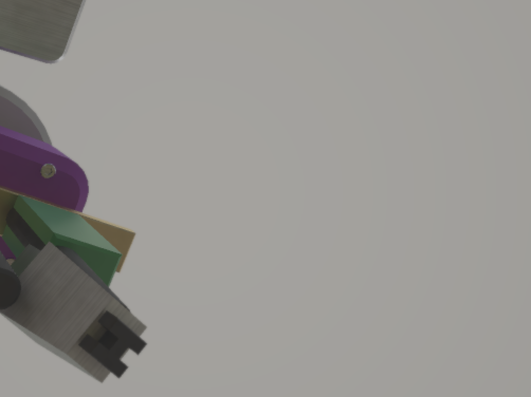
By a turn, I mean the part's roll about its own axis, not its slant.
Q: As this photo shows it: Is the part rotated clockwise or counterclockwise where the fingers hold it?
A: clockwise
